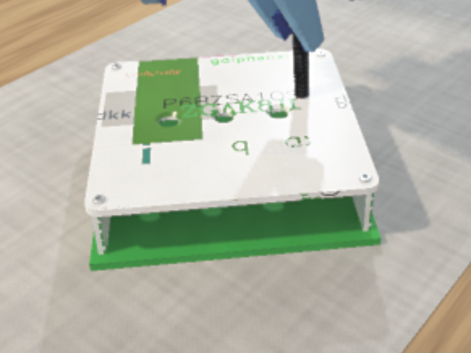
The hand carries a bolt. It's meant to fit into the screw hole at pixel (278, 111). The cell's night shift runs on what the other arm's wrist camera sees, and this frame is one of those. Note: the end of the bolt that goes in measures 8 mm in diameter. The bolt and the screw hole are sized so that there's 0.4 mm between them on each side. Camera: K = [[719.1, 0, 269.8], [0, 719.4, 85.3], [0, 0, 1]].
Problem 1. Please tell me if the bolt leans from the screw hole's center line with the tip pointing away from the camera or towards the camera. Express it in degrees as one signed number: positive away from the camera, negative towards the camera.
-1.7
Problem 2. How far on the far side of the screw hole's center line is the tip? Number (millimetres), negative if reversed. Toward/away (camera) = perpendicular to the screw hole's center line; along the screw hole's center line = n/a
13.6
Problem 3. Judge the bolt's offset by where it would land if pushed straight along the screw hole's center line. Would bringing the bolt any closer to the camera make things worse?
No
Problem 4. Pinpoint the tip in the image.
(302, 94)
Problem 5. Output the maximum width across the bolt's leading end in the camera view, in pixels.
16 px
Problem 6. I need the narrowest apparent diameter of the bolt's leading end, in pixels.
8 px
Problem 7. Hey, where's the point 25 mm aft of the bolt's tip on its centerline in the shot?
(300, 47)
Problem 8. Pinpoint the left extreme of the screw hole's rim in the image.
(269, 111)
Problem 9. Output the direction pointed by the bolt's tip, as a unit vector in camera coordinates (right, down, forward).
[0.04, 0.86, 0.50]
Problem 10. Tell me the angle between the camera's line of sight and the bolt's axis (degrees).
59.0°
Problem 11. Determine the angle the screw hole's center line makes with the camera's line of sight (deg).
56.1°
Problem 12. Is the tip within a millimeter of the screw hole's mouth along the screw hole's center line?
yes
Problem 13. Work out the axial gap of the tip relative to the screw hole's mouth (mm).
0.3 mm
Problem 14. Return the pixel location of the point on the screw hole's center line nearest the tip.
(278, 110)
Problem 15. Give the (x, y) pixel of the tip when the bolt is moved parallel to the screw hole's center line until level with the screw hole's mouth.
(302, 95)
